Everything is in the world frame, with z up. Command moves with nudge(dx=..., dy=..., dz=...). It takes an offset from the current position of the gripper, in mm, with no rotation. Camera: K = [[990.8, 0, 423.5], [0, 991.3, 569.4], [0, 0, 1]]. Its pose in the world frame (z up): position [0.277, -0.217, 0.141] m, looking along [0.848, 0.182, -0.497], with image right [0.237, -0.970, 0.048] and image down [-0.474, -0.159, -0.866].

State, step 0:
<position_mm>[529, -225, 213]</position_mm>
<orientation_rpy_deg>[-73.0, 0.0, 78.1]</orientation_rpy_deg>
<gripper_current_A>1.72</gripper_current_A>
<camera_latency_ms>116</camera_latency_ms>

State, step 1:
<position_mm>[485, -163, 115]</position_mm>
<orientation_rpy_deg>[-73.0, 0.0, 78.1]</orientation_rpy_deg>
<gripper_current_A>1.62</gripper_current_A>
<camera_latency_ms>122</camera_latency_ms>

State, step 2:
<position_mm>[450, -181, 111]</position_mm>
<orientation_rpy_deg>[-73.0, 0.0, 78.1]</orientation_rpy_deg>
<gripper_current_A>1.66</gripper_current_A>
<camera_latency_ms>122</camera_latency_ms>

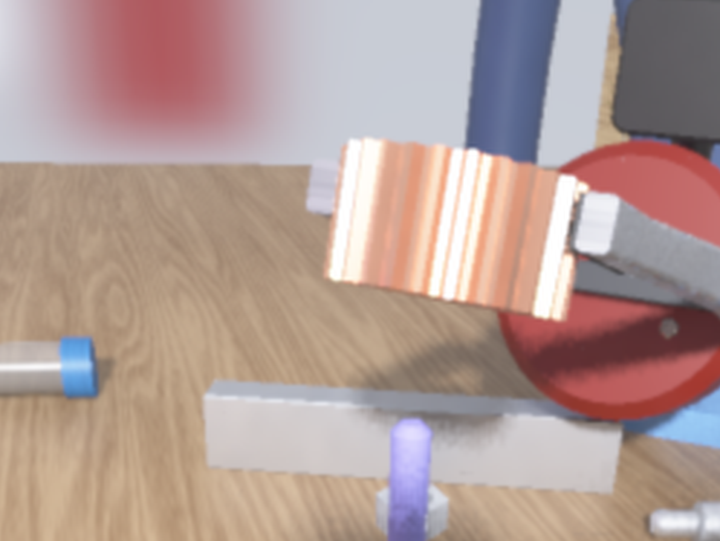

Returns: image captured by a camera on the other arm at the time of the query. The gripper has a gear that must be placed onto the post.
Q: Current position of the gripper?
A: [450, -181, 111]
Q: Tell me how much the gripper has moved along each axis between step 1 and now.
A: [-35, -18, -4]
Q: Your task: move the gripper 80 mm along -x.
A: nudge(dx=-80, dy=0, dz=0)
